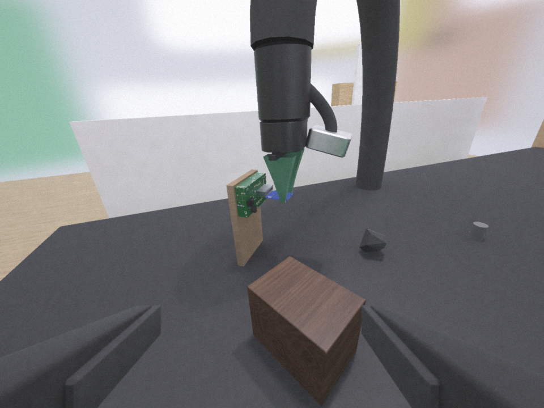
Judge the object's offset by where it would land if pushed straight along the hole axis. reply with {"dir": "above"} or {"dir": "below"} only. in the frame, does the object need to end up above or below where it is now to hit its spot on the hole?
{"dir": "above"}
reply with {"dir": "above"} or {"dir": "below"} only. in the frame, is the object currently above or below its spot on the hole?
{"dir": "below"}
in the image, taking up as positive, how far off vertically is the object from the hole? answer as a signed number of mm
-5.0 mm
